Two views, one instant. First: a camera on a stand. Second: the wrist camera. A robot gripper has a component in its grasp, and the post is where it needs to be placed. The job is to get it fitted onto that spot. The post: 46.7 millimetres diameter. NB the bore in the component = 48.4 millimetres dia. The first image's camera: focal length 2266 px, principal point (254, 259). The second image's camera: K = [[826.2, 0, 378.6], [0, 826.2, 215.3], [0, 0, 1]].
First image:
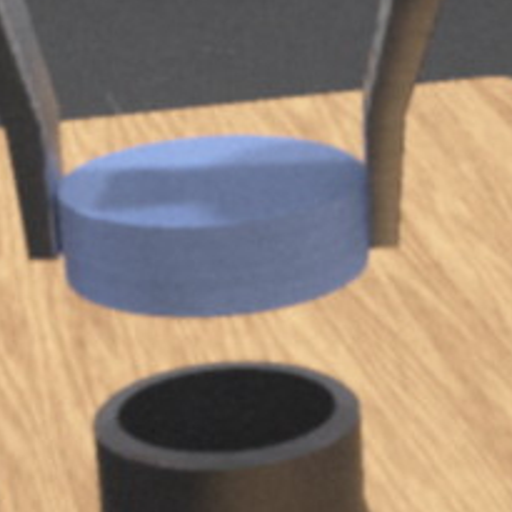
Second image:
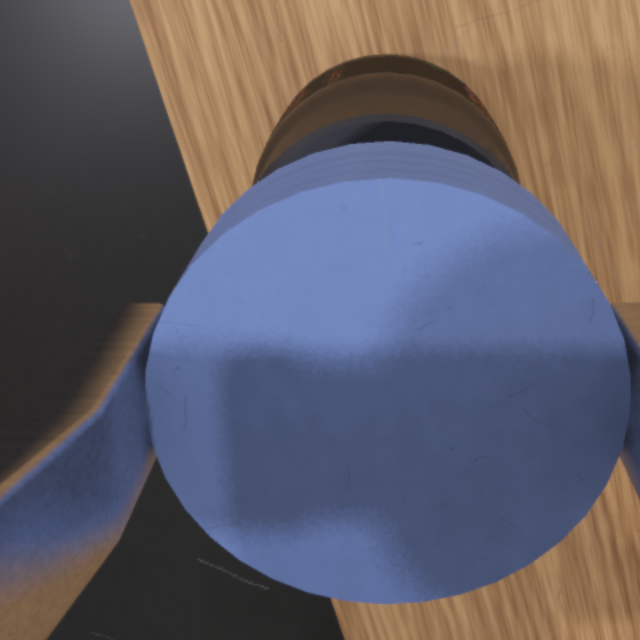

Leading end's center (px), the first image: (217, 265)
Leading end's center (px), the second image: (387, 343)
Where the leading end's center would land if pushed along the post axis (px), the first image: (226, 408)
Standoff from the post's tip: 26.4 mm
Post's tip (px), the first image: (226, 408)
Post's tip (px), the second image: (386, 263)
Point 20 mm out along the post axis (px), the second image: (386, 320)
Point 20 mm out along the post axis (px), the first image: (219, 300)
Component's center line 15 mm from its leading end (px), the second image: (387, 409)
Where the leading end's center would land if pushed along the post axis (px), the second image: (386, 263)
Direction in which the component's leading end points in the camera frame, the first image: [0.06, 0.94, 0.33]
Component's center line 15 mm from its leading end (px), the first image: (211, 180)
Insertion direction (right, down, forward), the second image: [0.01, -0.32, 0.95]
